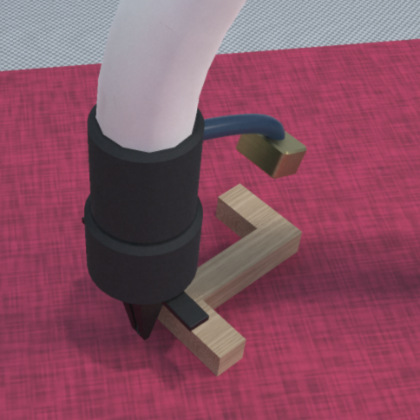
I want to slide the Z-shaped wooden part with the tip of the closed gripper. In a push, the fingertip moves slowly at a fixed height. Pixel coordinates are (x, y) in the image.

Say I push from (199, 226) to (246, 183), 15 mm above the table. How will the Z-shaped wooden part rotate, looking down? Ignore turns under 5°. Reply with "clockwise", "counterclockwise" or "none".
clockwise
